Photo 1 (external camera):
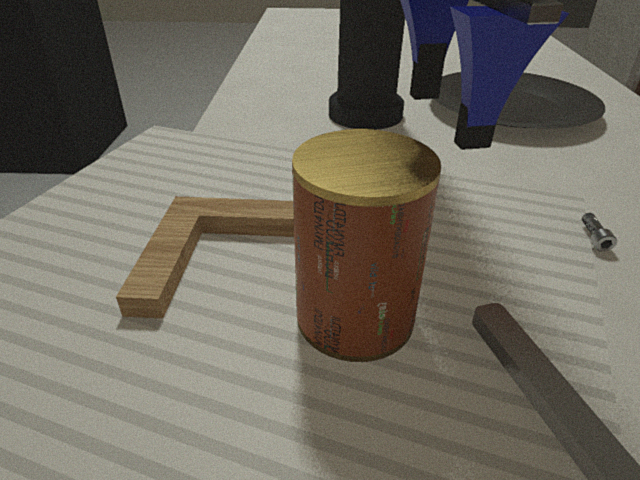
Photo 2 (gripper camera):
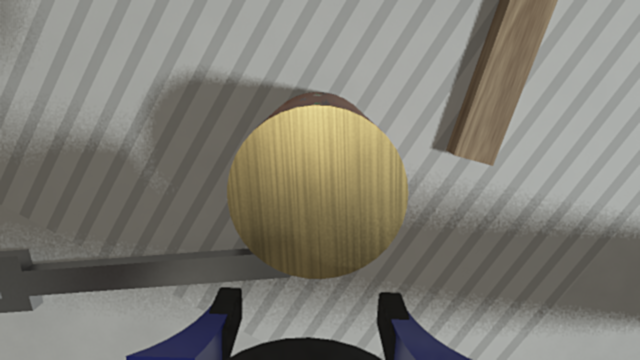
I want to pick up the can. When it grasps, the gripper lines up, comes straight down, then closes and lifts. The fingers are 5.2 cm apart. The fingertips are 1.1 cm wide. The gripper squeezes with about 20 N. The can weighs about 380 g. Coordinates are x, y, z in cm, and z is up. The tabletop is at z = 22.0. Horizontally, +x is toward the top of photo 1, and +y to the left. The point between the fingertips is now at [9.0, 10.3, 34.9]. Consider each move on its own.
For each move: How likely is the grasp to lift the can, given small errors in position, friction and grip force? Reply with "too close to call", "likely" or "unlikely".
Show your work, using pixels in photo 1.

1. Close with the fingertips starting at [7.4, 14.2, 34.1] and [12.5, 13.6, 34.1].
Open fingertips: [366, 147] and [369, 107]
Their height above the table: 12.1 cm
Way in: clear.
Between the pads: nothing. They close 1.1 cm short of it.
Answer: unlikely

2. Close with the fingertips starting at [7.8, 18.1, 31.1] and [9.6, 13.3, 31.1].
Open fingertips: [283, 199] and [375, 182]
Their height above the table: 9.1 cm
Way in: a finger hits the can at [386, 142].
Answer: unlikely
